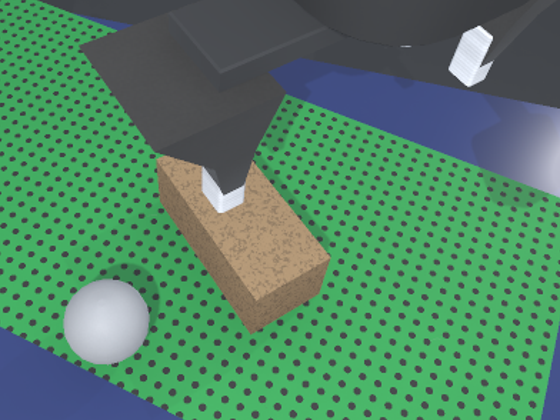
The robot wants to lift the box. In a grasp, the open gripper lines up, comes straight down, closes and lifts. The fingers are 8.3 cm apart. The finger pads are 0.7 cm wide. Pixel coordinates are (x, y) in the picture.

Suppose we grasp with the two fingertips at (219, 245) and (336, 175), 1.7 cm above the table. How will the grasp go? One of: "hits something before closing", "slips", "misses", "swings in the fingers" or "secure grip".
hits something before closing
